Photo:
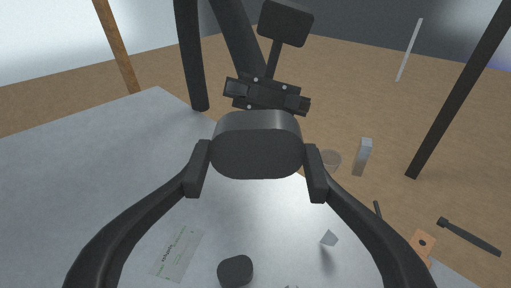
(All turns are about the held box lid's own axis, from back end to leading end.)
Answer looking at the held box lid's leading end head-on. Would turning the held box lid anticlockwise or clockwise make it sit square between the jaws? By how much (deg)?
5 degrees anticlockwise
